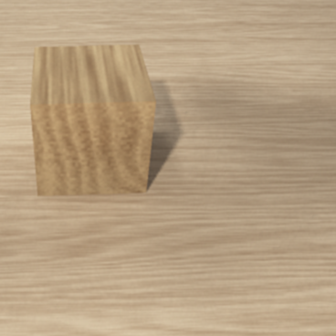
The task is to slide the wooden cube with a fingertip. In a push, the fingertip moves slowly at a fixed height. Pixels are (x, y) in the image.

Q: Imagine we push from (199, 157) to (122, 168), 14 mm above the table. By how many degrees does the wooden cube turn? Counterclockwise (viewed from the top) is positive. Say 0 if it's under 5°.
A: -35

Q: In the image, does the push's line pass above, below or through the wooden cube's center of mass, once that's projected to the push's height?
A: Below it

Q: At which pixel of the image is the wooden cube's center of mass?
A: (89, 118)
